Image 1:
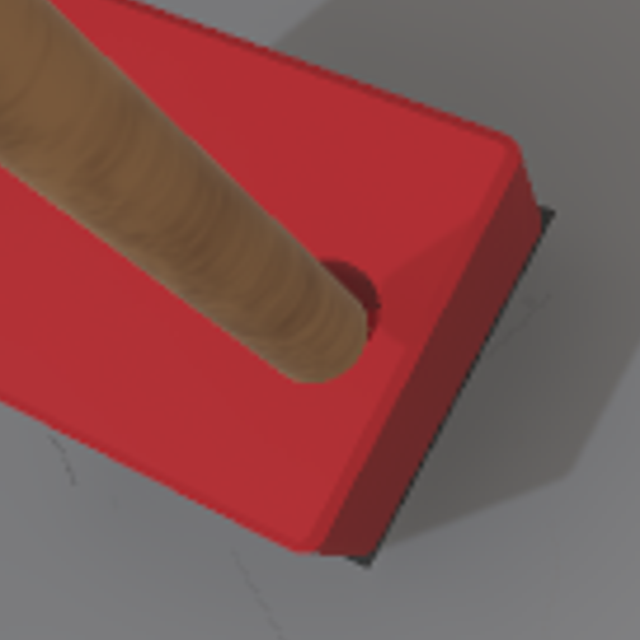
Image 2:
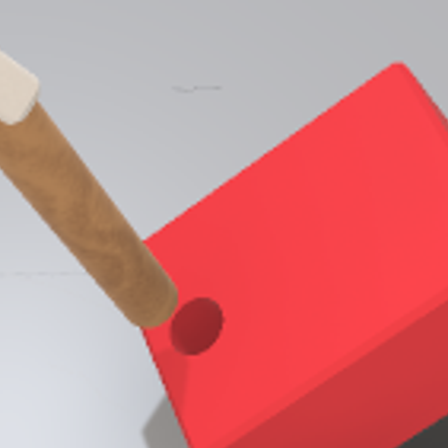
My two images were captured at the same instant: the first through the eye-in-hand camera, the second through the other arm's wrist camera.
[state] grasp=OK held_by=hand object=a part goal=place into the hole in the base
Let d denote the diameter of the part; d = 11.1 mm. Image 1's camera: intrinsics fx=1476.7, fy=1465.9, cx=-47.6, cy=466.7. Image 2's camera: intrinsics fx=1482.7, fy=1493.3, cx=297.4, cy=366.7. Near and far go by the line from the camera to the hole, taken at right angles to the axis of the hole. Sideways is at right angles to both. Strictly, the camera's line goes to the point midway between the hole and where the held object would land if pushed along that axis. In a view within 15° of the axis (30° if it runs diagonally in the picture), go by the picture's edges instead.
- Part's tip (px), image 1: x=317, y=334
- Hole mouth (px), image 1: x=325, y=311
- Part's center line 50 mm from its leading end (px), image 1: x=102, y=152
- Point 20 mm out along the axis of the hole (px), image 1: x=286, y=280
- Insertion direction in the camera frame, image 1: [0.43, 0.06, 0.90]
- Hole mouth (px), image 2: x=196, y=326
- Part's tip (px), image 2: x=150, y=301
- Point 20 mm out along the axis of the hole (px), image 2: x=140, y=285
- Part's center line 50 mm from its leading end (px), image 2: x=42, y=165
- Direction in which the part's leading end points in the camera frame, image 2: [0.26, 0.39, 0.88]
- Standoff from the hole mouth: 10.3 mm
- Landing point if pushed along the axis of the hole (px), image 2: x=178, y=321
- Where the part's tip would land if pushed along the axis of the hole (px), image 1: x=335, y=347
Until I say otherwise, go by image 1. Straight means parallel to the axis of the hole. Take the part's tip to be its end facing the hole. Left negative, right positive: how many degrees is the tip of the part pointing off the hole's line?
8°
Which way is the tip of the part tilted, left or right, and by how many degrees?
Right, 8 degrees
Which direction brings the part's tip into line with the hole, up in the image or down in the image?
Up
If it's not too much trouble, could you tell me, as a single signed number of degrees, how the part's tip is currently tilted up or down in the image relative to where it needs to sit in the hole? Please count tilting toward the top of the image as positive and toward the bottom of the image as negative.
-9°
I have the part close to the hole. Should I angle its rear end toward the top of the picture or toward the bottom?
Bottom
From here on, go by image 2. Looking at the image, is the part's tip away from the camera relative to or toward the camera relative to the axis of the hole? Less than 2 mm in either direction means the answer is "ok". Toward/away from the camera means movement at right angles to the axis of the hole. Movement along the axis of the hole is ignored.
Away
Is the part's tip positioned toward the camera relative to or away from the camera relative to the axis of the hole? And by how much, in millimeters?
Away, 4.2 mm
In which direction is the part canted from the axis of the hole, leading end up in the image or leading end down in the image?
Down
